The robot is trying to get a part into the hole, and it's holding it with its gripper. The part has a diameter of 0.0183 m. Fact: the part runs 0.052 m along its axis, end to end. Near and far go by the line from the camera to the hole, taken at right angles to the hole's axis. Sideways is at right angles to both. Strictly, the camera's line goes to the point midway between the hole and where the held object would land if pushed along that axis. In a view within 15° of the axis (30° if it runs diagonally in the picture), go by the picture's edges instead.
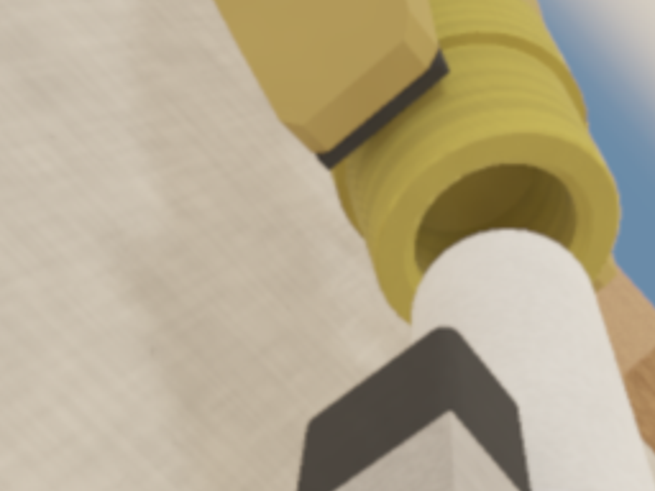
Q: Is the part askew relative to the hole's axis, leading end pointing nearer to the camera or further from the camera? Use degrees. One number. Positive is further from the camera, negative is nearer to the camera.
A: 21

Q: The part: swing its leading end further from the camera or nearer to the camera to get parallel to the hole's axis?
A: nearer

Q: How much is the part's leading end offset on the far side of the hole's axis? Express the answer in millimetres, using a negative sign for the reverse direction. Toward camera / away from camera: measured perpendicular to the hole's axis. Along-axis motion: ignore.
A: -8.8

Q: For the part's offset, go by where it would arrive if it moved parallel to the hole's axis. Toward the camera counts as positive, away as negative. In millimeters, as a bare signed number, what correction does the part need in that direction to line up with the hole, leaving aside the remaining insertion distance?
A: -8.8

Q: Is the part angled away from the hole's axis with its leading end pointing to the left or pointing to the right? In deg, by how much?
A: 5 deg right

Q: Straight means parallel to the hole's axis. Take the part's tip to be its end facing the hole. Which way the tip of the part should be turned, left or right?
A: It should be turned to the left.
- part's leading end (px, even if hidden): (502, 313)
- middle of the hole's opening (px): (499, 245)
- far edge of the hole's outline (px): (522, 303)
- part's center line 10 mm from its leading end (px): (508, 355)
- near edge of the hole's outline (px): (472, 180)
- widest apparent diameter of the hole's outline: 172 px
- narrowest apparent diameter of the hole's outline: 131 px
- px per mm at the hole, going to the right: 8.8
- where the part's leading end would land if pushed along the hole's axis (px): (455, 197)
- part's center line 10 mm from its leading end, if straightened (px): (529, 381)
